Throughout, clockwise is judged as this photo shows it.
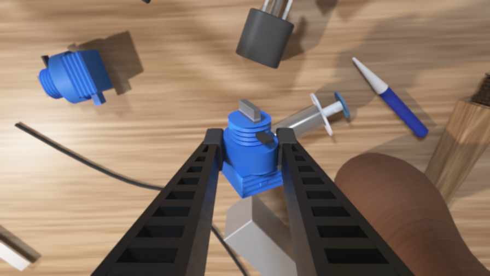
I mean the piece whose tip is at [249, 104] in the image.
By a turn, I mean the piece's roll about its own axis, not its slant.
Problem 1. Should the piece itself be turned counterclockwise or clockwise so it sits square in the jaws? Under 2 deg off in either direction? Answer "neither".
clockwise
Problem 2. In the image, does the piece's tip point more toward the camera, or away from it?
toward
